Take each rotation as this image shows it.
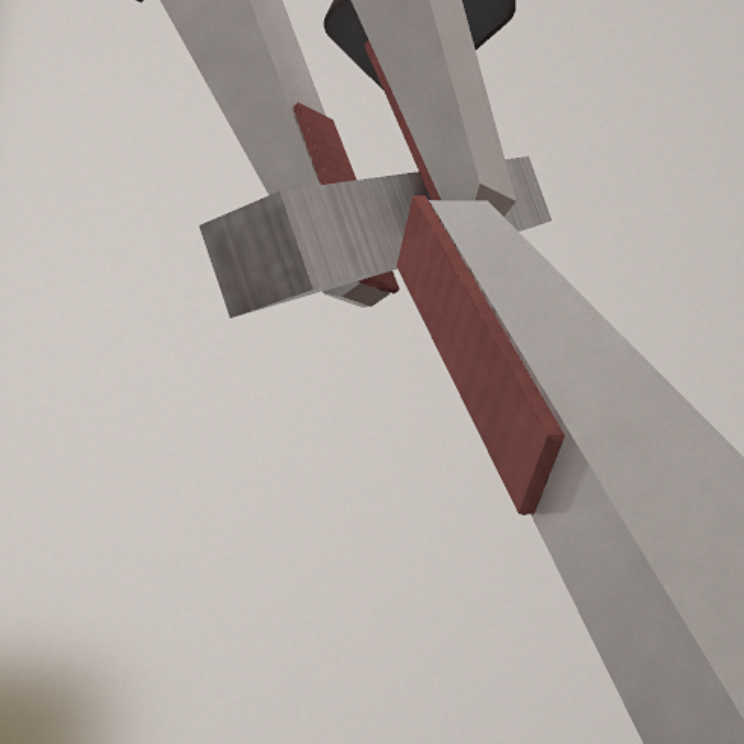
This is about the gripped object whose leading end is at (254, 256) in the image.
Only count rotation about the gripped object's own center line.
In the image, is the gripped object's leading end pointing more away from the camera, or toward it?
toward
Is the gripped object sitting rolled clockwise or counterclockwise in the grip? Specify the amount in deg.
clockwise, 15°
